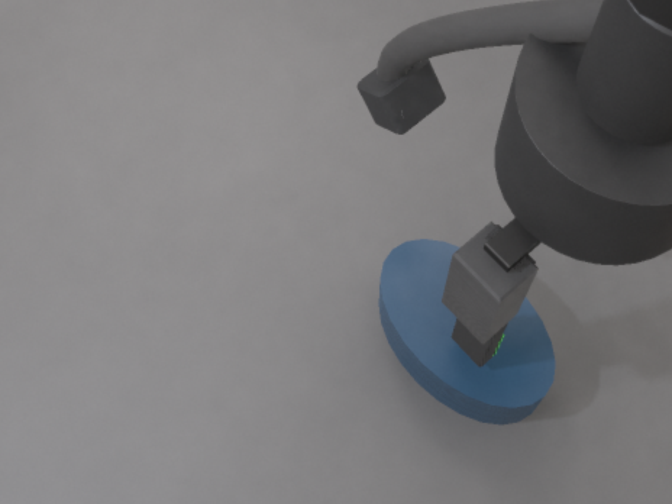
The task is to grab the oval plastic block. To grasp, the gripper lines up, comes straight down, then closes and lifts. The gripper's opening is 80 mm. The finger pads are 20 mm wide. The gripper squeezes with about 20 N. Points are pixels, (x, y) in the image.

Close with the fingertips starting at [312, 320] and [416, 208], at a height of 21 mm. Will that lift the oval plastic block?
No.
